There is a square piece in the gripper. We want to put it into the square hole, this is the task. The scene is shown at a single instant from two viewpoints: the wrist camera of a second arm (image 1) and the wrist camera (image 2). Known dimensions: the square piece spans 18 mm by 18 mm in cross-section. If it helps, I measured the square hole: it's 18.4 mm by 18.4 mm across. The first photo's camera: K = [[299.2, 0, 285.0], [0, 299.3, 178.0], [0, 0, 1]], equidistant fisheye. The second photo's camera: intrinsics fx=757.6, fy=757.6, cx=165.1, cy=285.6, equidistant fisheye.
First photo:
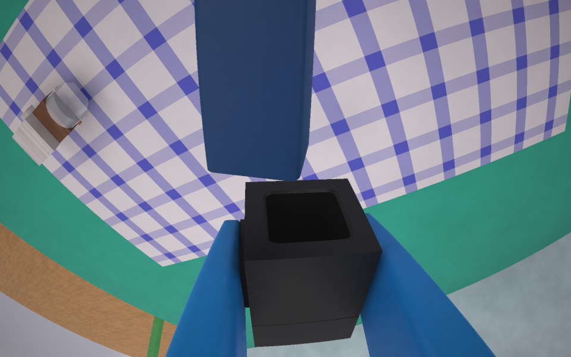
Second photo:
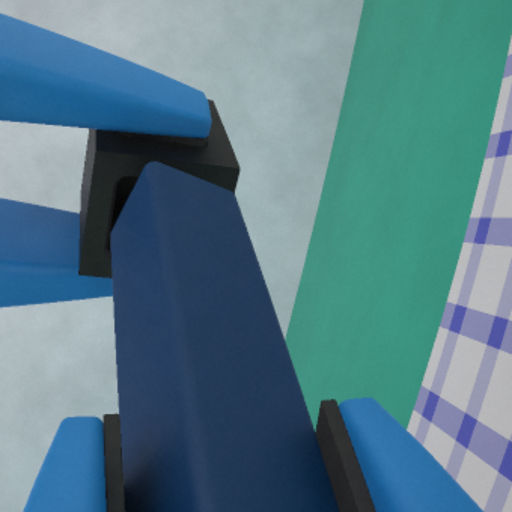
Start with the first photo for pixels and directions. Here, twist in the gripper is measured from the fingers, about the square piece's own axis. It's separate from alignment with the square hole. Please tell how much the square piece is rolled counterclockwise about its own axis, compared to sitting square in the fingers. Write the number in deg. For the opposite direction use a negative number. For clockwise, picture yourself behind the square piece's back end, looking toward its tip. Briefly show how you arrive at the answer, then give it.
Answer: Across its tip, its midline runs from [220, 150] to [304, 158]
Square in the fingers, that would run from [218, 159] to [302, 149]
So it's rolled about 26° clockwise
Answer: -26
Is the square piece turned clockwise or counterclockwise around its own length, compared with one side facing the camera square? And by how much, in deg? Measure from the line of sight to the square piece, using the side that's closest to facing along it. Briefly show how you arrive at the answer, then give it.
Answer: Across its tip, its midline runs from [220, 150] to [304, 158]
Square to the camera, that would run from [218, 155] to [304, 153]
So it's rolled about 15° clockwise
Answer: Clockwise, 15°
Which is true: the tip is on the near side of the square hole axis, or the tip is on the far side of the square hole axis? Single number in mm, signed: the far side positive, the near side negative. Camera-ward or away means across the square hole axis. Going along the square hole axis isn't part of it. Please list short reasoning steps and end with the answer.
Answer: The first photo: tip at [261, 154], square hole at [305, 212]
The second photo: tip at [172, 218], square hole at [156, 223]
Let g be the gap along the axis, d the offset away from the first photo's camera, and s the offset to the right in the first photo
s ≈ -10.1 mm
In the first photo it looks 11.2 mm out along the axis: 0.78 g + 0.62 d + 0.06 s = 11.2
In the second photo it looks 3.0 mm across the axis (right is positive): 0.92 d - 0.39 s = 3.0
Solving: g = 15.9 mm, d = -1.0 mm
Answer: -1.0
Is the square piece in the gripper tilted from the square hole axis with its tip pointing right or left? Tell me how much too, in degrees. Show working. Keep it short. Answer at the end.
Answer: Tip at [261, 154]
20 mm back along its center line: [260, 56]
If it were straight, that would be at [260, 56]
The difference has a component of 0.0 px left
At about 5.51 px/mm, that's 0.0 / 5.51 = 0.0 mm
Its back end leans asin(0.0 / 20) = 0° that way
Answer: 0°
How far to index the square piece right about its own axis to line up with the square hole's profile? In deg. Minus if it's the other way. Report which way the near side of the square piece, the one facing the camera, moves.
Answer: 16
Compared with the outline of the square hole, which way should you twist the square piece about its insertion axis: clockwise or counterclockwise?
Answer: Twist it counterclockwise.
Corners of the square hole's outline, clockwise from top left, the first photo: [265, 192], [334, 189], [352, 236], [269, 241]
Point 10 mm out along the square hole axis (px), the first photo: [308, 176]
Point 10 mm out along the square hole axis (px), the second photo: [160, 248]
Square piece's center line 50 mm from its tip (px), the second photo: [209, 412]
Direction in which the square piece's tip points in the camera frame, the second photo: [-0.08, -0.56, 0.82]
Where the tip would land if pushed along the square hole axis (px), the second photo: [165, 179]
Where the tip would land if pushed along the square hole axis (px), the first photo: [263, 214]
